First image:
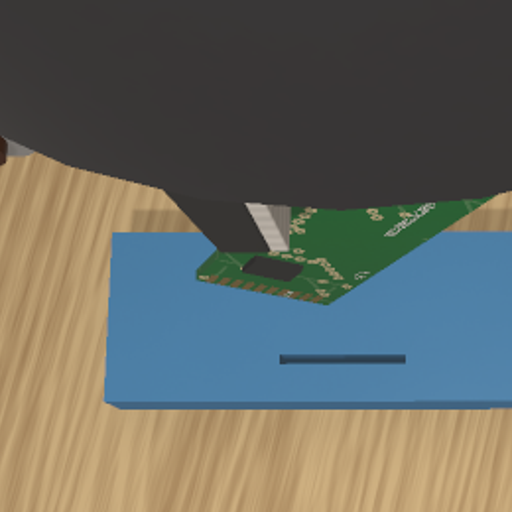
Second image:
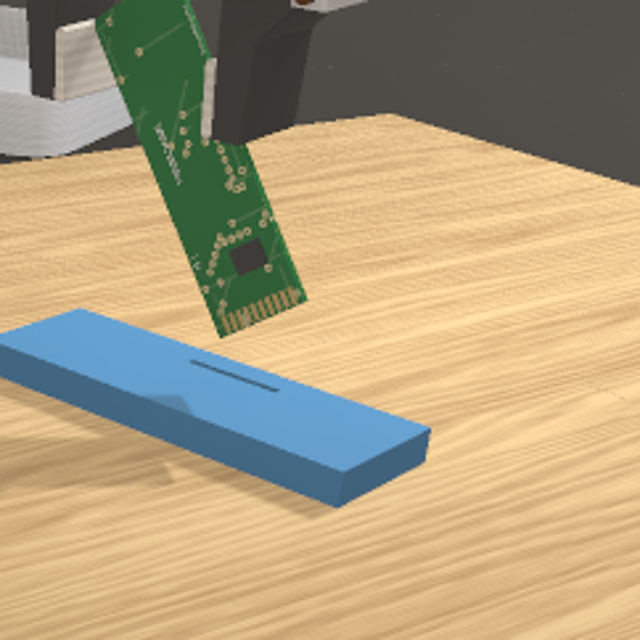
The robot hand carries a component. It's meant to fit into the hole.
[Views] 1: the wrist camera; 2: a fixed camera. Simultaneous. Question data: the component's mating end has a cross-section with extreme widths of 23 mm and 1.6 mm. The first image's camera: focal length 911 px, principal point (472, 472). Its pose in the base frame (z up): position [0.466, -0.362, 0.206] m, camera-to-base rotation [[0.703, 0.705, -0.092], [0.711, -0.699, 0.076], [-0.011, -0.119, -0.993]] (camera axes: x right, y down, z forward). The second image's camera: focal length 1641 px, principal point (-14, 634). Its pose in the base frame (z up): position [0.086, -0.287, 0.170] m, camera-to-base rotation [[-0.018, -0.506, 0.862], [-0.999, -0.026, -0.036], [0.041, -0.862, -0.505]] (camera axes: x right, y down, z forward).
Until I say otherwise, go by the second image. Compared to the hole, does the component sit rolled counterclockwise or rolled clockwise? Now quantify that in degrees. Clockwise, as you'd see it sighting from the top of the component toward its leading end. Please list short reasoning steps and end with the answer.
Across its leading end, its midline runs from (222, 338) to (306, 301)
Matched to the hole, that would run from (222, 338) to (306, 301)
So it's rolled about 0°
So: 0 degrees
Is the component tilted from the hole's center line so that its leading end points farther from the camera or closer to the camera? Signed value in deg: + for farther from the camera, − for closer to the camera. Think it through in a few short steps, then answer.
If it were straight, the component would be seen about 71° from end-on
It's seen about 90° from end-on
Its top leans 90 - 71 = 19° farther from the camera, so its leading end points closer to the camera
So: -19
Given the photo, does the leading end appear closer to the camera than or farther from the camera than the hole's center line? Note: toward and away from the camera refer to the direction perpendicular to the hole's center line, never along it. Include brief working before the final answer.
The second image: leading end at (263, 320), hole at (233, 375)
The first image: leading end at (264, 289), hole at (342, 359)
Let g be the gap along the axis, d the offset away from the second image's camera, and s the offset to the right in the second image
s ≈ 4.7 mm
In the second image it looks 11.7 mm out along the axis: 0.94 g + 0.35 d = 11.7
In the first image it looks 16.6 mm out along the axis: 0.28 g - 0.96 d - 0.02 s = 16.6
Solving: g = 17.1 mm, d = -12.4 mm
So: Closer
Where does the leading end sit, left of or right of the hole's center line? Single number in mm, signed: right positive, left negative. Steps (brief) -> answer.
Leading end at (263, 320), hole at (233, 375)
Gap along the axis ≈ 17.2 mm
Pushed straight in, it lands at (252, 399)
Its miss has a component of 22.2 px right
Scale that way ≈ 4.75 px/mm
Offset = 22.2 / 4.75 = 4.7 mm
So: 4.7
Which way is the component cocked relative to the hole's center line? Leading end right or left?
Right
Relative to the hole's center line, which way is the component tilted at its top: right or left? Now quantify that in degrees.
Left, 29 degrees
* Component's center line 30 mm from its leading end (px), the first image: (342, 226)
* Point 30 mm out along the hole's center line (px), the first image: (312, 311)
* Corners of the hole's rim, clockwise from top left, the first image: (279, 354), (405, 354), (405, 364), (279, 364)
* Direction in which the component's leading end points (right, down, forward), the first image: [-0.55, 0.13, 0.82]
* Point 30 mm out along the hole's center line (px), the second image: (250, 239)
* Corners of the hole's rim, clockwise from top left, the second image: (187, 362), (193, 359), (280, 390), (275, 392)
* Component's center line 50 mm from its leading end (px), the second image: (169, 87)
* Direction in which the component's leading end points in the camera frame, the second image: [0.39, 0.91, 0.11]
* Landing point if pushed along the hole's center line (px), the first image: (286, 318)
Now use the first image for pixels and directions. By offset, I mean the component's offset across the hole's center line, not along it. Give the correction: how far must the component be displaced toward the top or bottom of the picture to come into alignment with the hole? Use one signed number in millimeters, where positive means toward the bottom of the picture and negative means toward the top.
+7.7 mm
